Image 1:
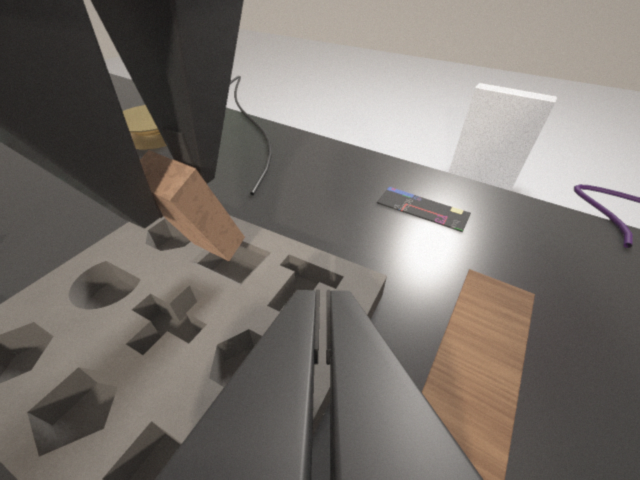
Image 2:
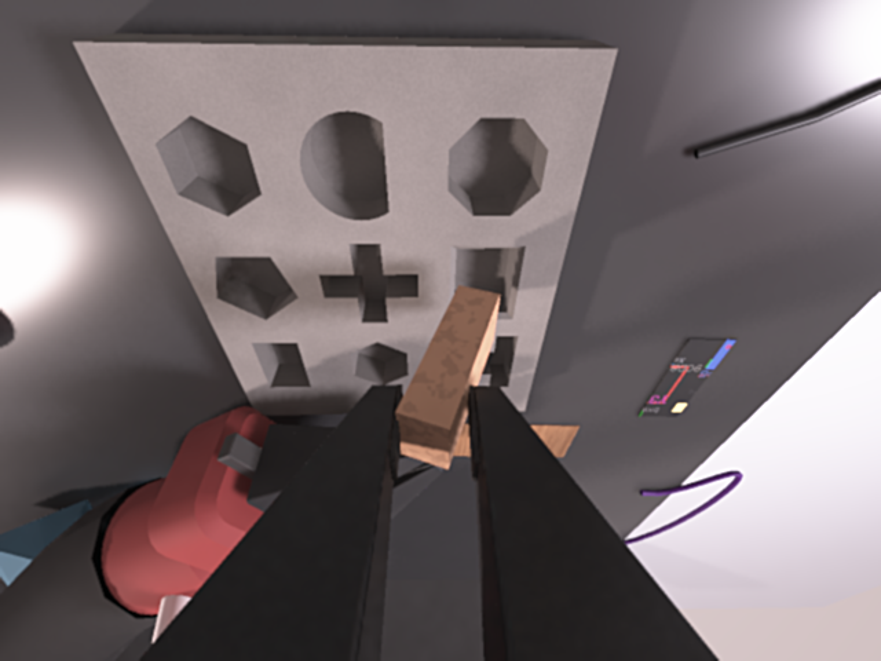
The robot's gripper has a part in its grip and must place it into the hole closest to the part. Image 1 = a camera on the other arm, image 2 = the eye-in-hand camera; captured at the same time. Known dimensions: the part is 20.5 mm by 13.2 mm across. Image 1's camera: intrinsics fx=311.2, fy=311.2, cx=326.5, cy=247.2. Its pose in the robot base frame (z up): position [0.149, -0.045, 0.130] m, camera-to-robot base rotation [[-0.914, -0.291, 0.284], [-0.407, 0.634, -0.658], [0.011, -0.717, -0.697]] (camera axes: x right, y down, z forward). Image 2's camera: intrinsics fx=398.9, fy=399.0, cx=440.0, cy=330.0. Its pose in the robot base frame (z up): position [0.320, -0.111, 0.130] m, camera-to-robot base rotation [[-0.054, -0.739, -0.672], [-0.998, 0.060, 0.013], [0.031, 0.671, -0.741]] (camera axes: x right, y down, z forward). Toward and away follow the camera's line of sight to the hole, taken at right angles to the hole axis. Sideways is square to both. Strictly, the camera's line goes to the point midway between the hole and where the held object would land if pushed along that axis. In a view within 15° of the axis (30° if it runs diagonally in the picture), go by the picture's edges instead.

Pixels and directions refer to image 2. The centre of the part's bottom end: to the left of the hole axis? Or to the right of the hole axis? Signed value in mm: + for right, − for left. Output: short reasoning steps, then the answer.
Leading end at (476, 313), hole at (484, 285)
Gap along the axis ≈ 14.9 mm
Pushed straight in, it lands at (472, 286)
Its miss has a component of 11.6 px left
Scale that way ≈ 2.85 px/mm
Offset = 11.6 / 2.85 = 4.1 mm
Answer: -4.1

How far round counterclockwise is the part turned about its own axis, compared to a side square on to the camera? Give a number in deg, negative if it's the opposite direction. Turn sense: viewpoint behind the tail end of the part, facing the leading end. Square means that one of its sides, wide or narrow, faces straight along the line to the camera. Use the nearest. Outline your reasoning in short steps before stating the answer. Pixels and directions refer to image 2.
Across its leading end, its midline runs from (457, 308) to (496, 318)
Square to the camera, that would run from (458, 305) to (495, 321)
So it's rolled about 12° counterclockwise
Answer: +12

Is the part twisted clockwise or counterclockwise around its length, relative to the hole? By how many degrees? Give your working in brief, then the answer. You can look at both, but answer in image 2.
Across its leading end, its midline runs from (457, 308) to (496, 318)
Matched to the hole, that would run from (457, 308) to (496, 318)
So it's rolled about 0°
Answer: 0°

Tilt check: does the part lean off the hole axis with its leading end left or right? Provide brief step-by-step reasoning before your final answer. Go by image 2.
Leading end at (476, 313)
30 mm back along its center line: (447, 384)
If it were straight, that would be at (487, 384)
The difference has a component of 40.1 px left
At about 3.65 px/mm, that's 40.1 / 3.65 = 11.0 mm
Its tail end leans asin(11.0 / 30) = 22° that way, so its leading end points right
Answer: right

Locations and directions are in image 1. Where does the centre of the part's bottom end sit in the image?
(219, 240)

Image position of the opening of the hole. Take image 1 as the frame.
(231, 257)

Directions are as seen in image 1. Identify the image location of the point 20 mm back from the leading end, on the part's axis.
(199, 218)

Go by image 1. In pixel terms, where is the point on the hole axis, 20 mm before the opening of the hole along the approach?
(222, 227)

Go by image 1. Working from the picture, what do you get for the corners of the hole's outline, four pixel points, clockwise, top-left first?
(195, 260), (223, 236), (265, 253), (239, 281)

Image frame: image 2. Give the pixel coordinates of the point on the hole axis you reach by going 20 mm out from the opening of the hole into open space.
(491, 323)

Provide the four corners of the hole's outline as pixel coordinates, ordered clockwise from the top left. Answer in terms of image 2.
(456, 251), (518, 251), (508, 315), (453, 316)

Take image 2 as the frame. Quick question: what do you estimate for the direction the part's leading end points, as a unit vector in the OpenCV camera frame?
[0.33, -0.68, 0.65]

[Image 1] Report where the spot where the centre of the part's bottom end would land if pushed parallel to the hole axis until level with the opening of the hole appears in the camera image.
(226, 262)
